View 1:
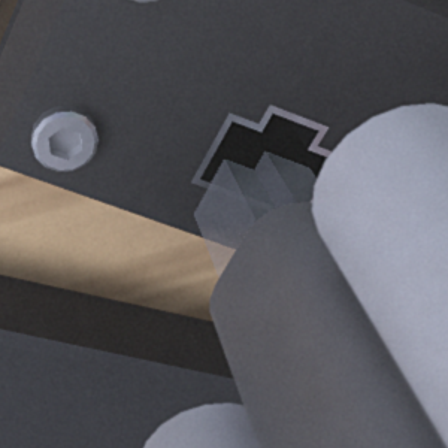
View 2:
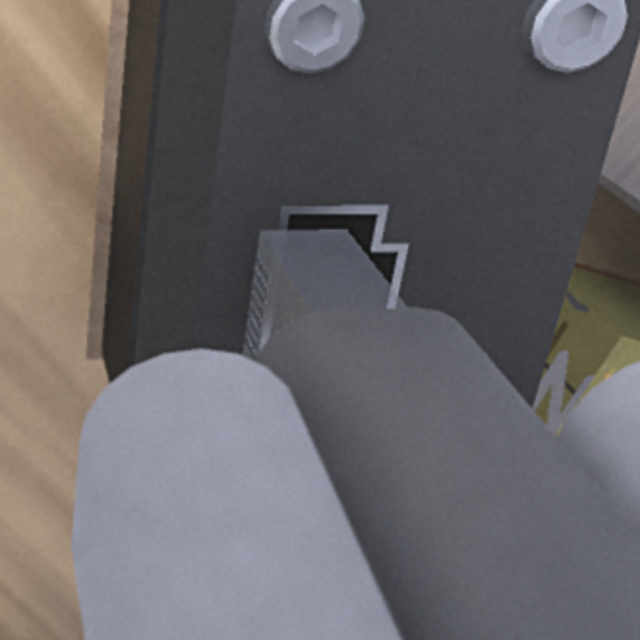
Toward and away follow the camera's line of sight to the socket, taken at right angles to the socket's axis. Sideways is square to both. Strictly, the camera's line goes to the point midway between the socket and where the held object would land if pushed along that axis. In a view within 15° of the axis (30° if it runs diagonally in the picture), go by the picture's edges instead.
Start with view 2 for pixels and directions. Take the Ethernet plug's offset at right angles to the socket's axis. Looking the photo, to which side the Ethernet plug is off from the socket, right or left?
Left
